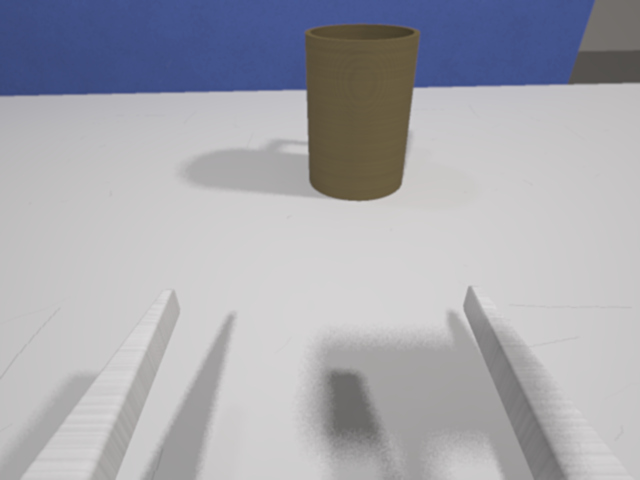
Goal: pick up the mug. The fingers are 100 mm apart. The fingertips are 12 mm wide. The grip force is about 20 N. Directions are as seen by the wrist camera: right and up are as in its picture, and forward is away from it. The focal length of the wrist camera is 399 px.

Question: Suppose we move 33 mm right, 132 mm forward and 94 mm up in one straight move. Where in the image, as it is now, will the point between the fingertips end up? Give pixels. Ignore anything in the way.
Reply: (369, 131)

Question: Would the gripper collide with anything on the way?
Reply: No.

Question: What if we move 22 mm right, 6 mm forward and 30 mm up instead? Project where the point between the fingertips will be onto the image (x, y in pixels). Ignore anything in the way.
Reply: (380, 213)

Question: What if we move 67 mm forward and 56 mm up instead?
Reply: (321, 169)

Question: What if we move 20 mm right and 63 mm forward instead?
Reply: (361, 279)

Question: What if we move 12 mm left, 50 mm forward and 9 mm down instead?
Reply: (295, 301)

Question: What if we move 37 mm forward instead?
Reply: (321, 284)

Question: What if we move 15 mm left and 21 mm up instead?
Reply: (277, 237)
